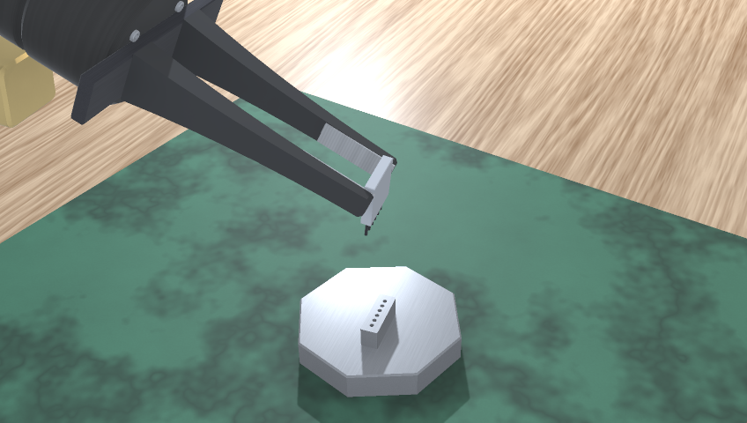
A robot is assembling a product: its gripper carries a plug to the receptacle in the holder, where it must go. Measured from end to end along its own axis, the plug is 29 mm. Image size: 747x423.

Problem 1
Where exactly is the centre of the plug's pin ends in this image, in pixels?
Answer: (373, 221)
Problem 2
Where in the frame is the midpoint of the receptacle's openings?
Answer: (378, 312)
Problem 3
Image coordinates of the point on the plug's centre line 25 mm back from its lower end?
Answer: (378, 178)
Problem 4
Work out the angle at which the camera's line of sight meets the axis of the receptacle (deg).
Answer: 48 degrees
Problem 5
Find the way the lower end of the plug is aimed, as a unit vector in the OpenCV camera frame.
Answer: [-0.08, 0.72, 0.69]
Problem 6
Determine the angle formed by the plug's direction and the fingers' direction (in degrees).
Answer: 73 degrees
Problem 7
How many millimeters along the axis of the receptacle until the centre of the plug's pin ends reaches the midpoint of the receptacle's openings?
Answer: 52.4 mm
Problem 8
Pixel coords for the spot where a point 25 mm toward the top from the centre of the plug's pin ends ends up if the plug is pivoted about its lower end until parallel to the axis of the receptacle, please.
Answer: (372, 173)
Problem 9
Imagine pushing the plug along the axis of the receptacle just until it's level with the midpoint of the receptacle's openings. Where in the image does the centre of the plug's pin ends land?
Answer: (375, 311)
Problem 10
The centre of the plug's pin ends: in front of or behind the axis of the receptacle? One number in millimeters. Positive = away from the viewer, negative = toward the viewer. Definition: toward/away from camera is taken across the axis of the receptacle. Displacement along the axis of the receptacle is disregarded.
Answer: +0.8
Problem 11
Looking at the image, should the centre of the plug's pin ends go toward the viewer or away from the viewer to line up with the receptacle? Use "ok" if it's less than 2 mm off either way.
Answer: ok
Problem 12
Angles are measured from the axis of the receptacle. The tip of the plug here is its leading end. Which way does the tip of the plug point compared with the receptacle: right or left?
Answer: Left
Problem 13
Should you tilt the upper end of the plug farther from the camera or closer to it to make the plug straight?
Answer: farther
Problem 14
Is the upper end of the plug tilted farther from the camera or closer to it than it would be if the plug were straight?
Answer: closer
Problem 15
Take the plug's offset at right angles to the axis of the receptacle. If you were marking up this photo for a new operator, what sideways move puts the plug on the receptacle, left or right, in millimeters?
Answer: Right, 1.5 mm
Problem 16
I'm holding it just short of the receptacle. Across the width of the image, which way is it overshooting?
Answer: To the left.
